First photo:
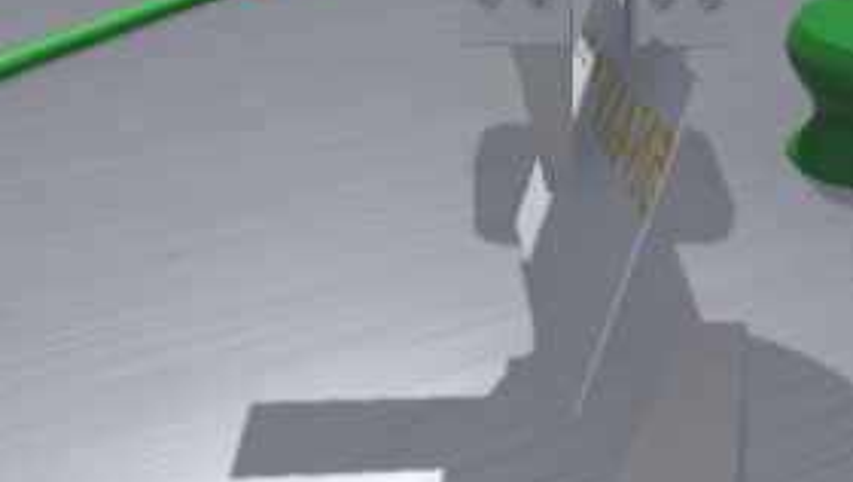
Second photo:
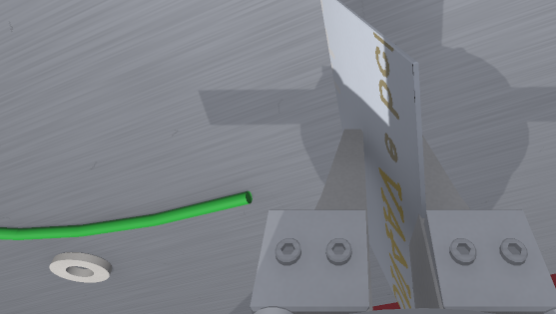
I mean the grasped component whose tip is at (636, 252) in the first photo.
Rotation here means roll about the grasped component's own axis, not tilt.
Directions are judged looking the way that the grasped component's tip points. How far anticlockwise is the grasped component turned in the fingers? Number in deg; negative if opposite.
19
